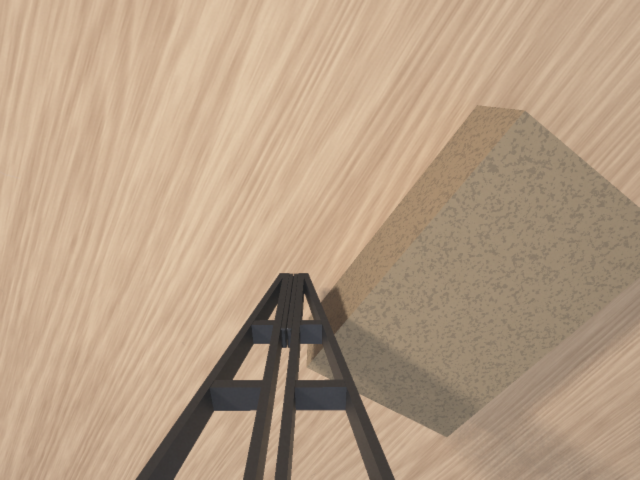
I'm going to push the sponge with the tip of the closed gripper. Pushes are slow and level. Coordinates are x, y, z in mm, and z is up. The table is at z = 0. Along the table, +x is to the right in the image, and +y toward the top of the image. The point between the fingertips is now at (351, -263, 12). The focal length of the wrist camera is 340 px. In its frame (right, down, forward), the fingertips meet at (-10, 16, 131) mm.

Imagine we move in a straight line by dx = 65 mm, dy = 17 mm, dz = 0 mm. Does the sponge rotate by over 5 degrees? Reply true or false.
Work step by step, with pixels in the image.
The push goes from (294, 281) to (470, 240).
In the image, it goes mostly right.
The center of mass is at (460, 287). Projected to the push's height, it's at (457, 283).
The push's line passes above the center of mass.
Pushing right, above the center of mass, turns it clockwise.
Answer: true
